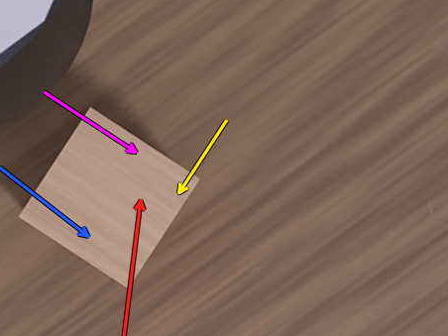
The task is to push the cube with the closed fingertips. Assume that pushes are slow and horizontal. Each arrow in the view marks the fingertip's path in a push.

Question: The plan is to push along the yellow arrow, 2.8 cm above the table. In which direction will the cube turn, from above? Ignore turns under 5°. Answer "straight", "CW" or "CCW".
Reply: CW
